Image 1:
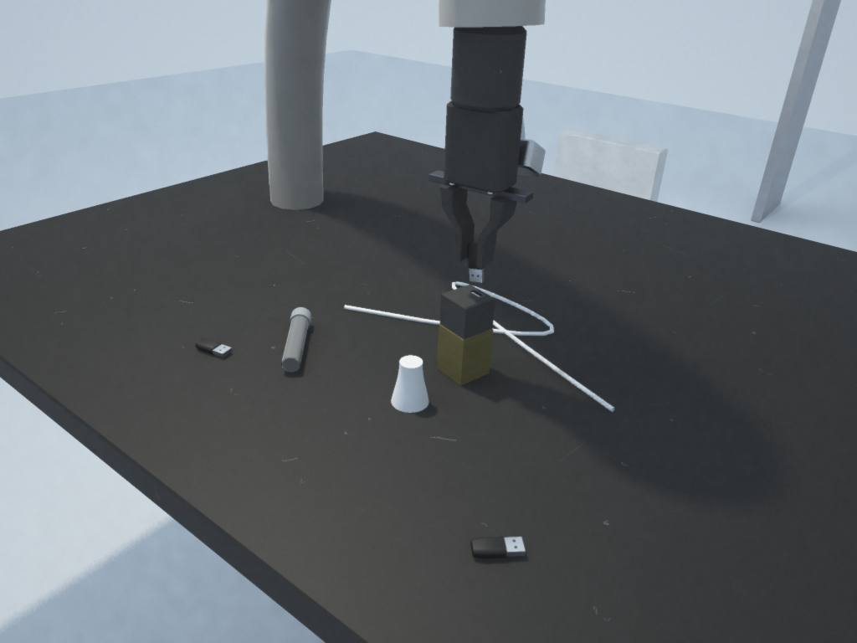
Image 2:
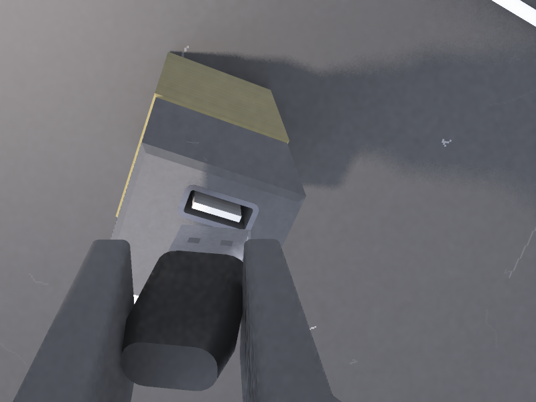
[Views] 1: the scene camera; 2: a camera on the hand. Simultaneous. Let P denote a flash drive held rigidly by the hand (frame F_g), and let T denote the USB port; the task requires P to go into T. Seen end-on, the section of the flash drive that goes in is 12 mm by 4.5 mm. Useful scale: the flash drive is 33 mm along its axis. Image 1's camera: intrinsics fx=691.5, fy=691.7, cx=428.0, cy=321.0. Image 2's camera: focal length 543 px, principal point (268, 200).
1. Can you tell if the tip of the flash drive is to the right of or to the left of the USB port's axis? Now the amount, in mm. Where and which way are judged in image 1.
0.4 mm left
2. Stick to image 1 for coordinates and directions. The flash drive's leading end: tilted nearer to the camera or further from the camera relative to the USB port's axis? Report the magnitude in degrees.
8° nearer
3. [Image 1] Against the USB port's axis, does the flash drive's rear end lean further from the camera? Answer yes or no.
Yes
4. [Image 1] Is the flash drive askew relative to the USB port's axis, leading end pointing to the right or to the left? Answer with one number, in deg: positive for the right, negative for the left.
7
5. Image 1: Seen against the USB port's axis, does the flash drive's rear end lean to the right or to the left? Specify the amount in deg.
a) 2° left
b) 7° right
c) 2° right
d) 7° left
d
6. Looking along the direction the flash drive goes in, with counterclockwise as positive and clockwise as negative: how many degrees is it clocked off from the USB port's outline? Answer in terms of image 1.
19°
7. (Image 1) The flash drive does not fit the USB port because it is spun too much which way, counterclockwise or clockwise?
counterclockwise
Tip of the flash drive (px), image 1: (477, 281)
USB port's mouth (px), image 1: (476, 293)
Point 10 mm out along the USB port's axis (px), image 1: (477, 282)
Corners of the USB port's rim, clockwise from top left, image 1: (469, 291), (473, 289), (483, 295), (479, 296)
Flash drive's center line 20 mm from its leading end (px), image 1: (475, 258)
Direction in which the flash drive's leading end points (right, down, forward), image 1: [0.08, 0.93, 0.36]
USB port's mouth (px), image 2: (218, 210)
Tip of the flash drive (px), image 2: (215, 238)
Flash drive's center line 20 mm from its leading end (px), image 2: (192, 303)
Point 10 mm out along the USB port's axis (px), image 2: (219, 237)
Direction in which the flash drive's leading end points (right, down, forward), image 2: [0.08, -0.39, 0.92]
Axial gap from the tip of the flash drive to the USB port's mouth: 11.0 mm
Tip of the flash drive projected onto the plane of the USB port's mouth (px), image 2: (215, 208)
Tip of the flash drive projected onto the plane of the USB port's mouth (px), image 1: (476, 292)
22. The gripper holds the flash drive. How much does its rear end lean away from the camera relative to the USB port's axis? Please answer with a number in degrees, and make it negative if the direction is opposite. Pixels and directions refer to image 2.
-4
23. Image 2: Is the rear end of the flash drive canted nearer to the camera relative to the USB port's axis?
Yes
